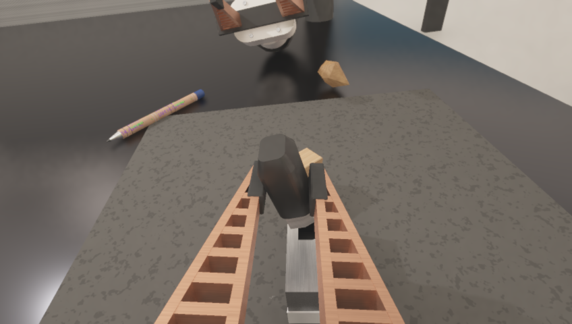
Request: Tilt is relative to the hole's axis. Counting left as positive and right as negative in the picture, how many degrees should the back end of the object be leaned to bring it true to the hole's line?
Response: -12.7°

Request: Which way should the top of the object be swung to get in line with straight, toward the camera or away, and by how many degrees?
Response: Away from the camera, 5.8°

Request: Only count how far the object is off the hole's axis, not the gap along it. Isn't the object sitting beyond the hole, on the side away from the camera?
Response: No

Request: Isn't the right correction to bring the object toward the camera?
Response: No

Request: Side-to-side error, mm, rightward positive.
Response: -3.4 mm

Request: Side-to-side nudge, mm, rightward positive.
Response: 3.4 mm
